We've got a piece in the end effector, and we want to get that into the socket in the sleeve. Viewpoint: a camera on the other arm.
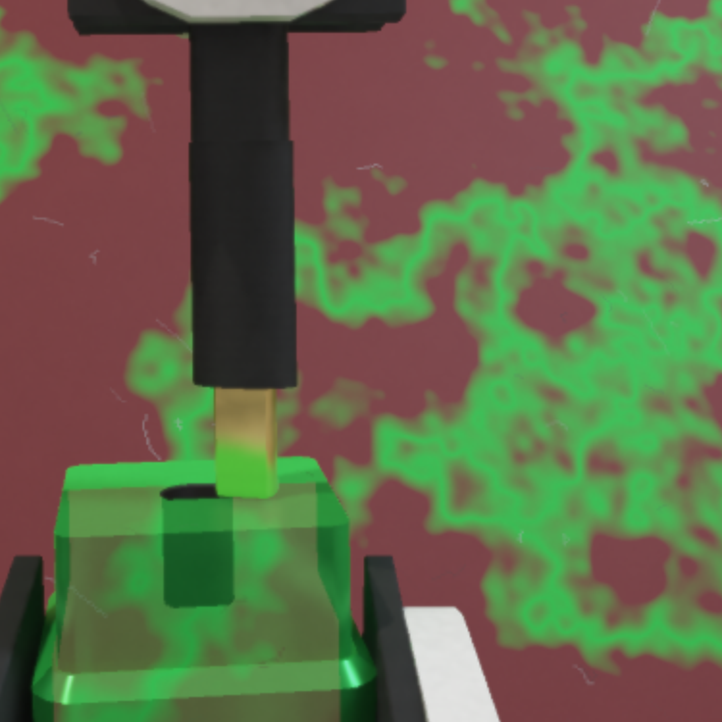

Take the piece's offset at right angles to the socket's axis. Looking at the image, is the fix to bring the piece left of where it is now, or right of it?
The fix is to bring it left.

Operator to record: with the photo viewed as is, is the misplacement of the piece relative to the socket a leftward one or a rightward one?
Rightward

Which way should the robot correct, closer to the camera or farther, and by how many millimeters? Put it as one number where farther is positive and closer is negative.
+0.9 mm
